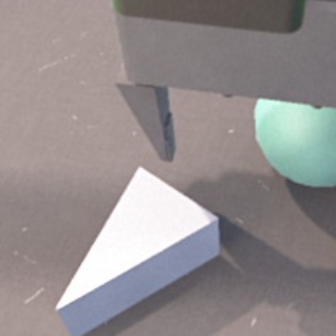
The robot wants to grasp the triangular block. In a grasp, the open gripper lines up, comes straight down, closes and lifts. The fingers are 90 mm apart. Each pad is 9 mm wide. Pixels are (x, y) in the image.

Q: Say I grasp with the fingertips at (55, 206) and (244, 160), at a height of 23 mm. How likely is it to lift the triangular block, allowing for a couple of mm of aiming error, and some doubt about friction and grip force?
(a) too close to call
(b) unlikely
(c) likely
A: a
